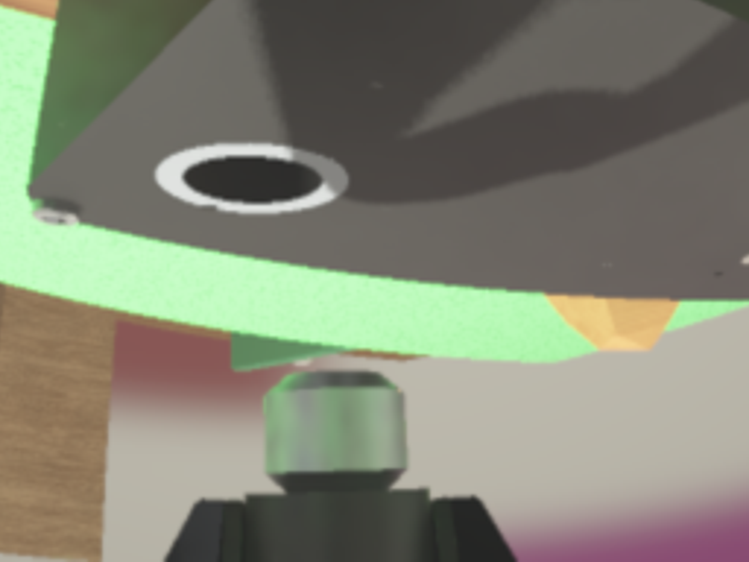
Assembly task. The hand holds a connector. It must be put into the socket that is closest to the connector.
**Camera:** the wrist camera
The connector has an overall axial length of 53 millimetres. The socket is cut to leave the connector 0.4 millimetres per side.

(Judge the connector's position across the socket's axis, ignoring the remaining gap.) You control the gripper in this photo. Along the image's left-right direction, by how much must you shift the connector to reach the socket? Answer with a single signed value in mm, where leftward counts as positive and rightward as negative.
+9 mm
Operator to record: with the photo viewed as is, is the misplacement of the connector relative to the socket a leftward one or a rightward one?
Rightward
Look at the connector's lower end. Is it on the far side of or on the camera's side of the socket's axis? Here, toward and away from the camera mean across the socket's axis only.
Far side
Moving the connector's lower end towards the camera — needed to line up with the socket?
Yes
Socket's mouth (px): [252, 181]
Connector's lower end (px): [333, 376]
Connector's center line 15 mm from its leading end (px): [337, 501]
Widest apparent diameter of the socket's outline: 141 px
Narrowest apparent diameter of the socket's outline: 49 px
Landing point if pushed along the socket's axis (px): [330, 200]
